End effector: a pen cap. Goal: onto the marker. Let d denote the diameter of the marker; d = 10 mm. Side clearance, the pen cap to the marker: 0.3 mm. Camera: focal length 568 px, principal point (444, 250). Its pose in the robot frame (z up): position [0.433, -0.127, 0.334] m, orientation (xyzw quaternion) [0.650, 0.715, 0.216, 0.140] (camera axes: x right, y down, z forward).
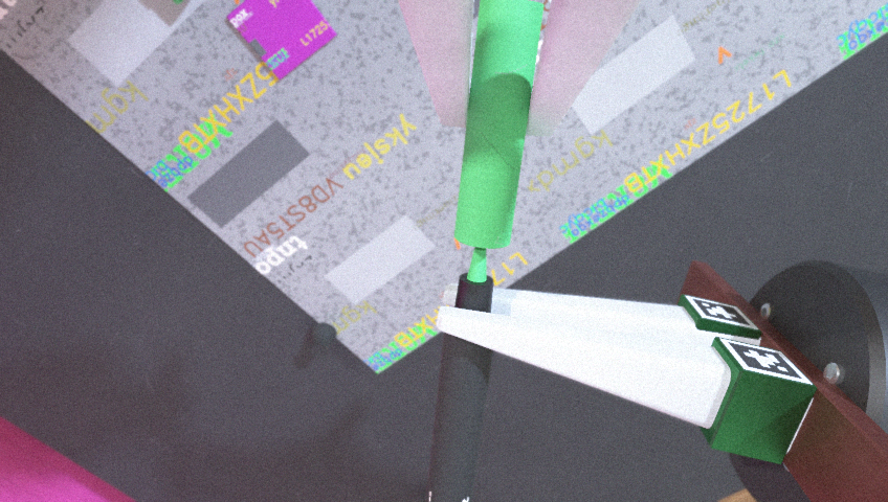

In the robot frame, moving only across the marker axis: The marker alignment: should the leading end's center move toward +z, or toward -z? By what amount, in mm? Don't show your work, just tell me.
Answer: 5.1 mm -z
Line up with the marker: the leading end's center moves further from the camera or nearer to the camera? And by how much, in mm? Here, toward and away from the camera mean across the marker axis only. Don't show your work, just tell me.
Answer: 5.3 mm further
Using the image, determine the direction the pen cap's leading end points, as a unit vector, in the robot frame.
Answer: [0.98, 0.00, 0.19]
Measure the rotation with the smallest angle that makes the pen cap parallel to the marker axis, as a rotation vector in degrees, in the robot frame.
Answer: [0, 0, 0]
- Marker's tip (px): (480, 248)
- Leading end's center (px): (481, 240)
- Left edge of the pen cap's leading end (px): (454, 236)
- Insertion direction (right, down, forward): [-0.10, 0.95, 0.31]
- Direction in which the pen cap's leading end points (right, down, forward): [-0.10, 0.95, 0.31]
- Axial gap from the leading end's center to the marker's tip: 3.8 mm
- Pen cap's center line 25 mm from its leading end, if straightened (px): (495, 136)
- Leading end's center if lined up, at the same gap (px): (482, 234)
